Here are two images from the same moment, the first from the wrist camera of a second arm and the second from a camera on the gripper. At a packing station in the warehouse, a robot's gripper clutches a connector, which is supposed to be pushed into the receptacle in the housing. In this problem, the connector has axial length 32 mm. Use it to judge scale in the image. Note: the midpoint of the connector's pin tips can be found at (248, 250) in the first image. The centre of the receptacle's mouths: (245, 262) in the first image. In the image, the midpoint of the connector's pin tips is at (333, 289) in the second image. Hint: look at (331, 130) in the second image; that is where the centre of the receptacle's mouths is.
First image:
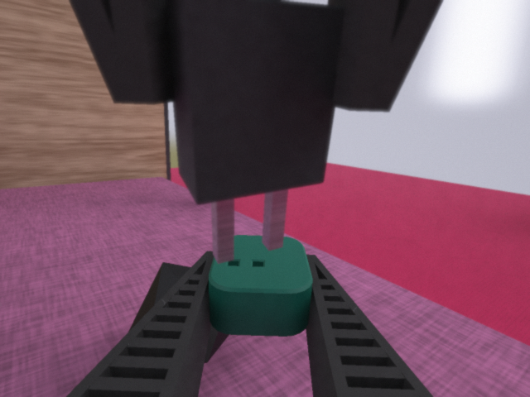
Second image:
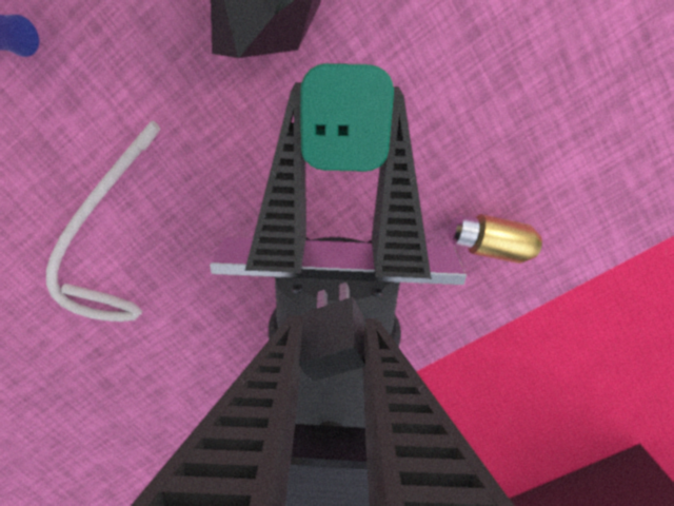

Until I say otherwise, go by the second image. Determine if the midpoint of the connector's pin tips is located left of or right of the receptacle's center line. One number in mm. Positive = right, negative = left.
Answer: 4.1
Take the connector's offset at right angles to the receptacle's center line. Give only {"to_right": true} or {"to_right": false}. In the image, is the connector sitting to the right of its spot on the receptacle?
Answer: {"to_right": true}
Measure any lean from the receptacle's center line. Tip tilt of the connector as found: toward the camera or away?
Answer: As found, the tip is tilted 8.6° toward the camera.
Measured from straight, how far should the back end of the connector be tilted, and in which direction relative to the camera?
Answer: 8.6°, toward the camera
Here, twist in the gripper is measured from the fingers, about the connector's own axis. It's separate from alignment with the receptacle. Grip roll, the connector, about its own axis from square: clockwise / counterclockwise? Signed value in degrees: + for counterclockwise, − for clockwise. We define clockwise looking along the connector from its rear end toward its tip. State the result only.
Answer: 25.9
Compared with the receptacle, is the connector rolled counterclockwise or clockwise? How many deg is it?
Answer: 26.0° counterclockwise
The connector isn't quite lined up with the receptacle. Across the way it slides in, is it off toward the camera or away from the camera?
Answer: away
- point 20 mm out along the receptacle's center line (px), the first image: (246, 204)
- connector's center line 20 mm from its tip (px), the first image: (253, 117)
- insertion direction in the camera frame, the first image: [-0.03, 0.94, 0.33]
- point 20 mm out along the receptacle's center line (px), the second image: (330, 141)
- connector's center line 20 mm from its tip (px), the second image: (332, 333)
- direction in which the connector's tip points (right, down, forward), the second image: [0.01, -0.58, 0.81]
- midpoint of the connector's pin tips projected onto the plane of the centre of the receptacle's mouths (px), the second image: (334, 250)
